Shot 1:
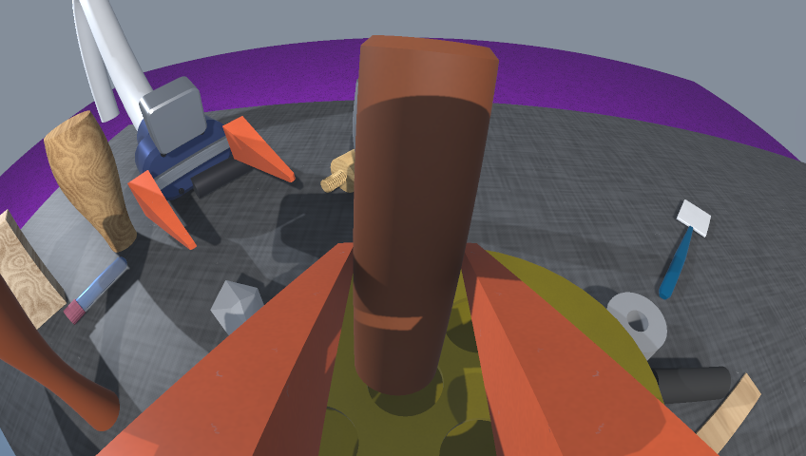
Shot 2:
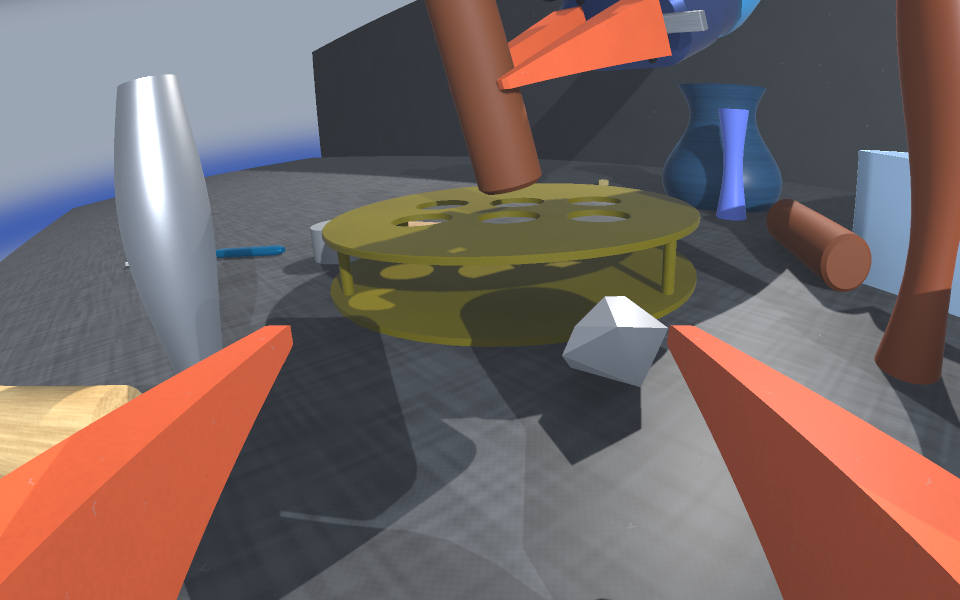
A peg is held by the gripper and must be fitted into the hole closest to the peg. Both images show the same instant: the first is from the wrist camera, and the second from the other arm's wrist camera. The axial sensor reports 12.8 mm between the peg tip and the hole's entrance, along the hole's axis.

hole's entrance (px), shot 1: (405, 381)
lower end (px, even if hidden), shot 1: (395, 364)
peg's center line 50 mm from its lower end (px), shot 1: (410, 228)
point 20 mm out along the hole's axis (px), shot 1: (405, 355)
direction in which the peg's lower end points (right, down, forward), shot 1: [-0.09, 0.86, 0.50]
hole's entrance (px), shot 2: (508, 216)
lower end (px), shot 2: (511, 186)
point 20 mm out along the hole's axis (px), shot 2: (505, 167)
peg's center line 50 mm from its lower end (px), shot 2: (478, 64)
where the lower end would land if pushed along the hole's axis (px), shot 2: (513, 217)
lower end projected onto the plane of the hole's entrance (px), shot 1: (396, 380)
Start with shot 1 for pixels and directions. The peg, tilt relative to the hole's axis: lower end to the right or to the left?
left
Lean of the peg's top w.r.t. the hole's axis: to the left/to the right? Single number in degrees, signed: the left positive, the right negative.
-5.6
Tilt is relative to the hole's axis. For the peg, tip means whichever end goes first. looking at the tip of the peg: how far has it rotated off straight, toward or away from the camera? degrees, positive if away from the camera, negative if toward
-10.7°
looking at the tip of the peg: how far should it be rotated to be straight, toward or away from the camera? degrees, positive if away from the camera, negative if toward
+10.7°
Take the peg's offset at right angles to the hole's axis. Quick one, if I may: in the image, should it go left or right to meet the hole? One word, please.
right
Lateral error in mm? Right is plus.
-3 mm
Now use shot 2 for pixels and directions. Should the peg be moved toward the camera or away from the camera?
away from the camera
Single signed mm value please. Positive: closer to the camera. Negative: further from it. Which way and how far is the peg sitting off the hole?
2
